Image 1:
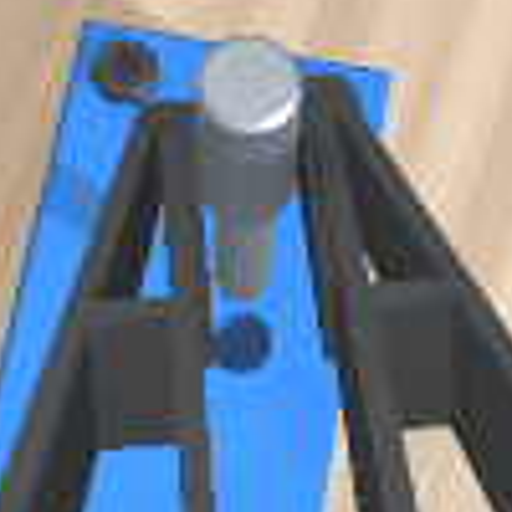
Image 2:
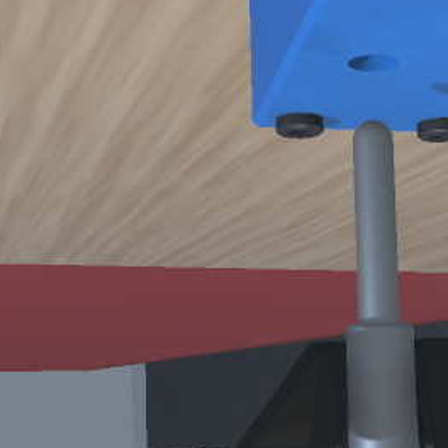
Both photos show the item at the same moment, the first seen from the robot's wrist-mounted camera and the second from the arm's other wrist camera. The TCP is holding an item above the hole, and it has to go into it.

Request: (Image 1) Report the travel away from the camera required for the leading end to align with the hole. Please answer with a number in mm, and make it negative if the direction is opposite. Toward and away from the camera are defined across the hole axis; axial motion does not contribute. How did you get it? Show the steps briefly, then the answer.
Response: Image 1: leading end at (242, 286), hole at (240, 342)
Image 2: leading end at (372, 121), hole at (373, 63)
Let g be the gap along the axis, d the offset away from image 1's camera, and s the offset to the right in image 1
s ≈ 0.0 mm
In image 1 it looks 4.7 mm out along the axis: 0.31 g + 0.95 d = 4.7
In image 2 it looks 6.4 mm out along the axis: 0.95 g + 0.31 d - 0.04 s = 6.4
Solving: g = 5.7 mm, d = 3.1 mm
=> -3.1
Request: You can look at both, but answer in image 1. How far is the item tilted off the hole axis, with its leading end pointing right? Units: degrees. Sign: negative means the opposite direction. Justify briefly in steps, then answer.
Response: Leading end at (242, 286)
30 mm back along its center line: (246, 148)
If it were straight, that would be at (246, 148)
The difference has a component of 0.0 px right
At about 13.25 px/mm, that's 0.0 / 13.25 = 0.0 mm
Its back end leans asin(0.0 / 30) = 0° that way
=> 0
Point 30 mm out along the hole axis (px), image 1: (244, 215)
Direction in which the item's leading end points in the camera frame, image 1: [0.00, 0.54, 0.84]
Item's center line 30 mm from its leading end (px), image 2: (381, 386)
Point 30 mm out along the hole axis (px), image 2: (382, 332)
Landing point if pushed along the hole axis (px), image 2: (370, 71)
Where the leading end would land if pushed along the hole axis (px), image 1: (241, 308)
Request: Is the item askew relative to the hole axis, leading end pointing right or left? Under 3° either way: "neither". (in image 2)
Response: neither
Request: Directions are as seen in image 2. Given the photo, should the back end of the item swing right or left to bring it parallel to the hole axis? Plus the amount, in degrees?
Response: 0°
